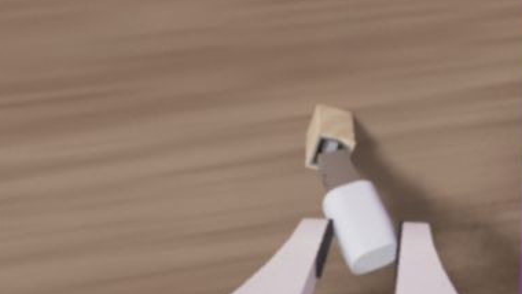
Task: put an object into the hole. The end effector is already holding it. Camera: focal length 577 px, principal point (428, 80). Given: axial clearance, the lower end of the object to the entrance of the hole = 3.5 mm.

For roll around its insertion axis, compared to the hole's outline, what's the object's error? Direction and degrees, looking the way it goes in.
Counterclockwise 19.0°
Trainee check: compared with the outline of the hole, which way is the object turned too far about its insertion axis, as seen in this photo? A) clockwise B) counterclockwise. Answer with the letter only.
B
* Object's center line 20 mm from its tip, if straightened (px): (332, 210)
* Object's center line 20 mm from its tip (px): (359, 222)
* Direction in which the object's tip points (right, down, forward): [-0.44, -0.66, 0.61]
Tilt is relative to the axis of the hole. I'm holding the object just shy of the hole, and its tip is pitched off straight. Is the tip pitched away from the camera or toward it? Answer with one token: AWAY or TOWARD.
TOWARD
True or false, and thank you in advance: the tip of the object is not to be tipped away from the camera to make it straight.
False
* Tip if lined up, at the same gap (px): (330, 161)
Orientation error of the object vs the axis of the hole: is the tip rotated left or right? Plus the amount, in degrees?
18.1 degrees left
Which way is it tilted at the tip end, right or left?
left
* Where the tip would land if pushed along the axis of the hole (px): (331, 152)
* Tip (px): (331, 159)
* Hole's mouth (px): (330, 154)
